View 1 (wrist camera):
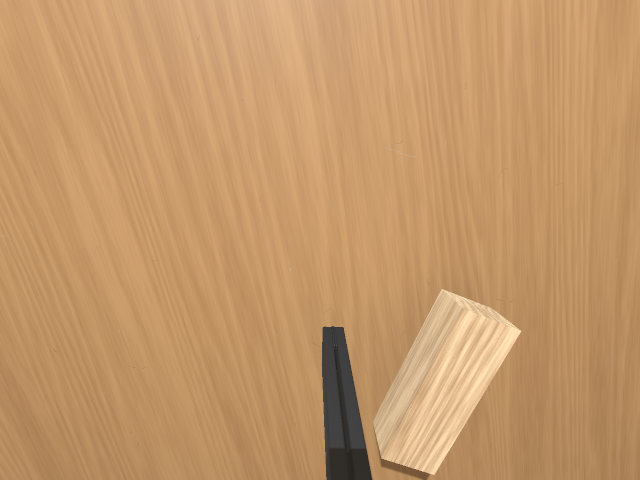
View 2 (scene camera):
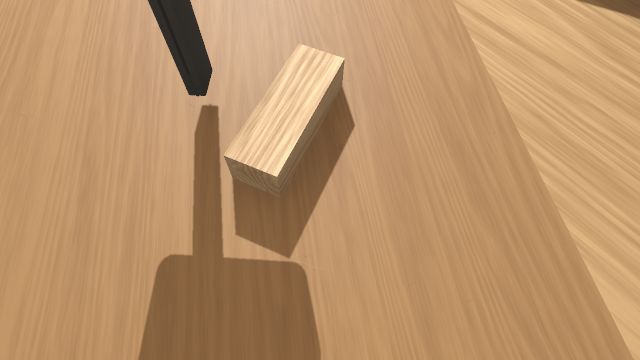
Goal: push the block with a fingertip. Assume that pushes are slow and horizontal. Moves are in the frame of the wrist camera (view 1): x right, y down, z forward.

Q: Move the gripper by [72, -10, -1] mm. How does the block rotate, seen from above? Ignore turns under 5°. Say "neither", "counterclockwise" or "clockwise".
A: clockwise

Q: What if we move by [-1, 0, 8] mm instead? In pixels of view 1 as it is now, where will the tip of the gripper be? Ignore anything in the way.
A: [330, 339]

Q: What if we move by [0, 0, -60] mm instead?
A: [341, 422]
